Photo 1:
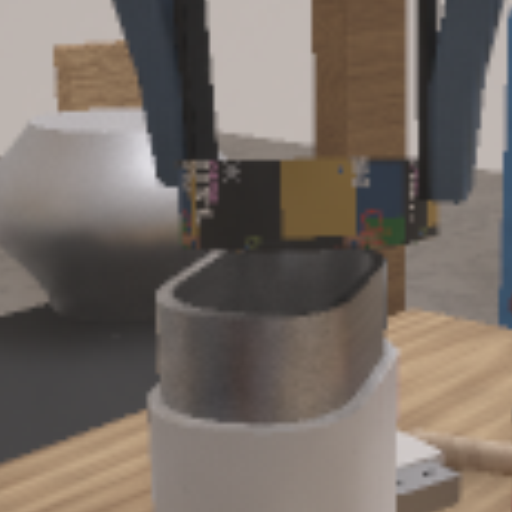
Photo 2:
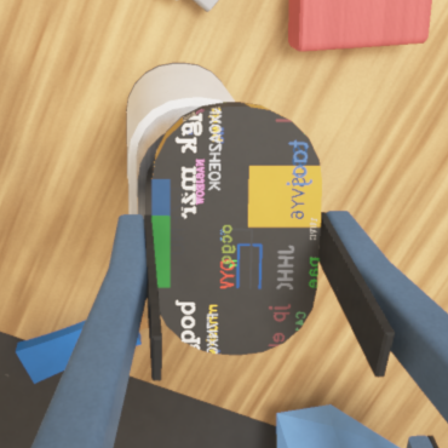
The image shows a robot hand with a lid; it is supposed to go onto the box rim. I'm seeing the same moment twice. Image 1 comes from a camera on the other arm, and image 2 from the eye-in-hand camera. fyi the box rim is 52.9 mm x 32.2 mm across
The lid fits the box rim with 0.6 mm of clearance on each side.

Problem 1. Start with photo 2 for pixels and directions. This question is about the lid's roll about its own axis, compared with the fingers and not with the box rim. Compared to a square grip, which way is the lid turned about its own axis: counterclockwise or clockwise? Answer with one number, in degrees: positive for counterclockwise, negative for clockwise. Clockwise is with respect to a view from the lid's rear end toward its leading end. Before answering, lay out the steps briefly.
Across its leading end, its midline runs from (153, 219) to (306, 220)
Square in the fingers, that would run from (153, 219) to (306, 219)
So it's rolled about 0°
Final answer: 0
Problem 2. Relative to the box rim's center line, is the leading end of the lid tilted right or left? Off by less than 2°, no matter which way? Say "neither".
neither
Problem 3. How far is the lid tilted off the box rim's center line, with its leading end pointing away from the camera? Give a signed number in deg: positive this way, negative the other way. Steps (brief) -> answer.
If it were straight, the lid would be seen about 27° from end-on
It's seen about 16° from end-on
Its rear end leans 27 - 16 = 11° towards the camera, so its leading end points away from the camera
Final answer: +11
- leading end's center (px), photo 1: (318, 240)
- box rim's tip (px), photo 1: (277, 274)
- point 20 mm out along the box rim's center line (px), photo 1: (275, 159)
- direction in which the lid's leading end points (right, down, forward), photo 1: [0.01, 0.99, 0.14]
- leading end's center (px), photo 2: (229, 219)
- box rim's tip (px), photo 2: (200, 222)
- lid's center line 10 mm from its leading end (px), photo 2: (233, 230)
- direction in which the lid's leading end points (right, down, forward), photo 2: [0.07, -0.18, 0.98]
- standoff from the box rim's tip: 5.8 mm
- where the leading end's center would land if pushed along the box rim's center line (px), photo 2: (225, 210)
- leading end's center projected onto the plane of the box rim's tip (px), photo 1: (318, 272)
